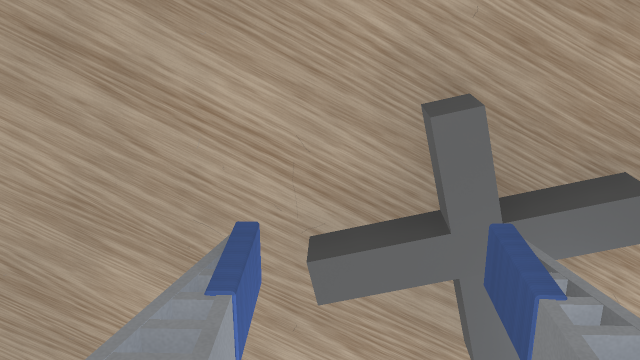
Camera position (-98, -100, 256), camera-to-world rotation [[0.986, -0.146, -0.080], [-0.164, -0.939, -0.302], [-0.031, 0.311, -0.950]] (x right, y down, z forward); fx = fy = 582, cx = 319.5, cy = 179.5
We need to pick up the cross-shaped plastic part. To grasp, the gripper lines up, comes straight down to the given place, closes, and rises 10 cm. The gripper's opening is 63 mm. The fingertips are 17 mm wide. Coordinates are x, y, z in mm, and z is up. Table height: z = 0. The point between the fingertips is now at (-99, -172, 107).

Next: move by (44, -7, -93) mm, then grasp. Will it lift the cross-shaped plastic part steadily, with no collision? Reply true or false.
true
